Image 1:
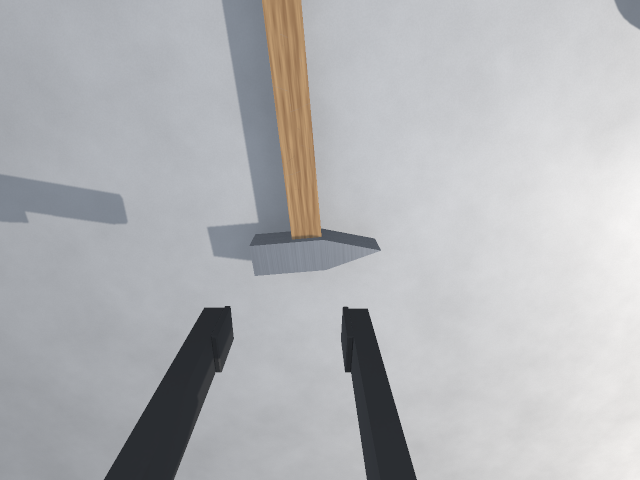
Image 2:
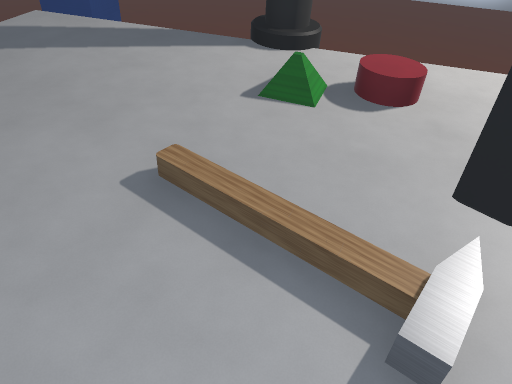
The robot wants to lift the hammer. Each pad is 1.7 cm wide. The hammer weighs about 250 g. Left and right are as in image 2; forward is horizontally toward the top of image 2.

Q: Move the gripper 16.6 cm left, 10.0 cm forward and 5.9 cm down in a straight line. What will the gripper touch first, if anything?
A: Nothing
